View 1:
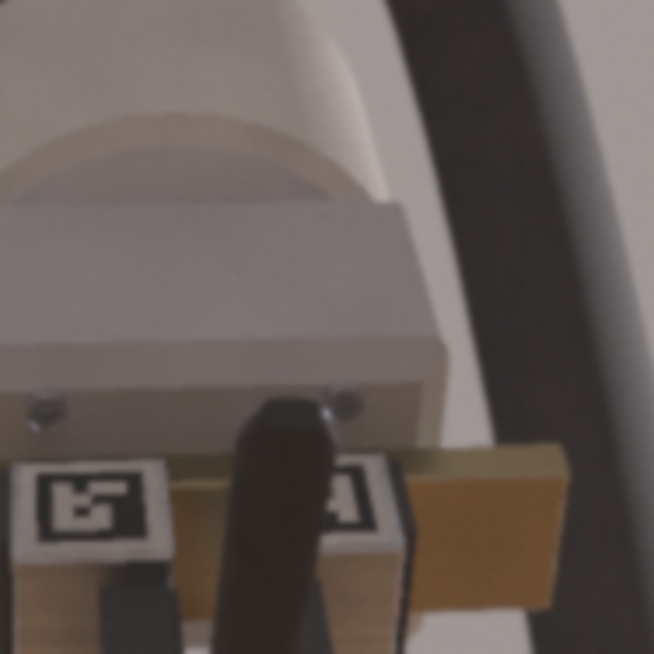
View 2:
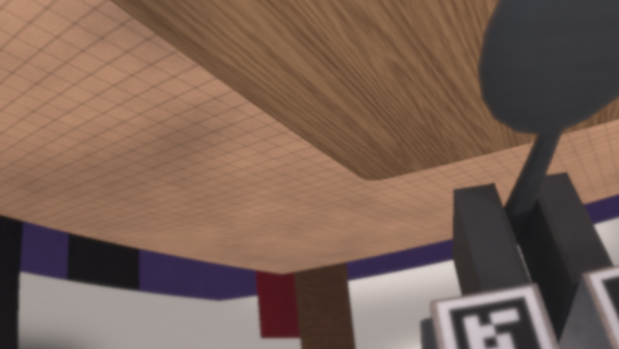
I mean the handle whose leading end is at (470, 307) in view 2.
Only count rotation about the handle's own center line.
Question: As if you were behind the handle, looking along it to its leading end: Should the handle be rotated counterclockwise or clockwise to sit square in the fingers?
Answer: clockwise
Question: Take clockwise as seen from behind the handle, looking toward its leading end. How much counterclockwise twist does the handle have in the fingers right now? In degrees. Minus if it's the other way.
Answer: 6
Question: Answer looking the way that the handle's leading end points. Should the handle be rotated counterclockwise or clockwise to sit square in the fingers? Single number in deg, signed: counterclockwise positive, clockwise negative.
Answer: -6
